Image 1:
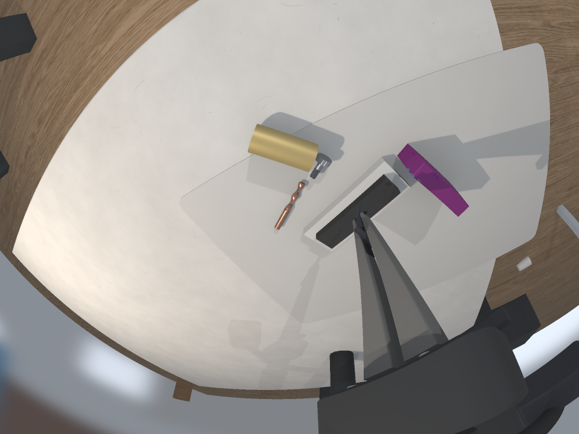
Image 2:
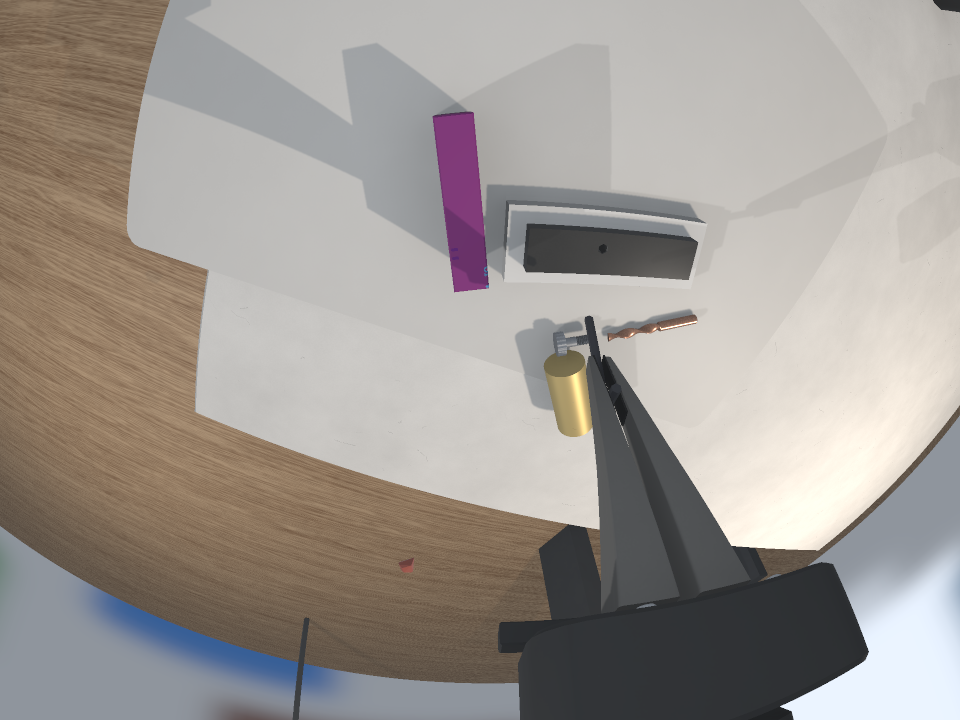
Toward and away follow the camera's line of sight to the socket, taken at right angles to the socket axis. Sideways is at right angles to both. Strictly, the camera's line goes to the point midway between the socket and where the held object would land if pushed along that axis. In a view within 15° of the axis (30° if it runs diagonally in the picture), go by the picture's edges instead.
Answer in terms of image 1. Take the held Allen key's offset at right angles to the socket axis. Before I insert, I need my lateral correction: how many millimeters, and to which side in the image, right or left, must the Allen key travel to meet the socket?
2.5 mm, right

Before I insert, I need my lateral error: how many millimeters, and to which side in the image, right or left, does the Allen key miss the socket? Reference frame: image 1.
2.5 mm, left

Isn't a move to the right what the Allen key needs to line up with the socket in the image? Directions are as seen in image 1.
Yes

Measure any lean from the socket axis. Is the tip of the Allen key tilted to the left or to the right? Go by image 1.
The tip is tilted to the right.

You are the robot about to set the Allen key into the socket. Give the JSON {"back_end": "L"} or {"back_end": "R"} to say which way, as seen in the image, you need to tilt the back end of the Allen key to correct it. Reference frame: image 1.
{"back_end": "R"}

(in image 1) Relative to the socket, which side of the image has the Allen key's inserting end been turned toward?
Right

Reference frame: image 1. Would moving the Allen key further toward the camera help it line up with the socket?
No

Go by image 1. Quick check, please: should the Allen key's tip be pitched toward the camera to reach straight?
Yes

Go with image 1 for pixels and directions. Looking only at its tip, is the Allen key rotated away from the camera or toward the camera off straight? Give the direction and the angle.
Away from the camera, 20°
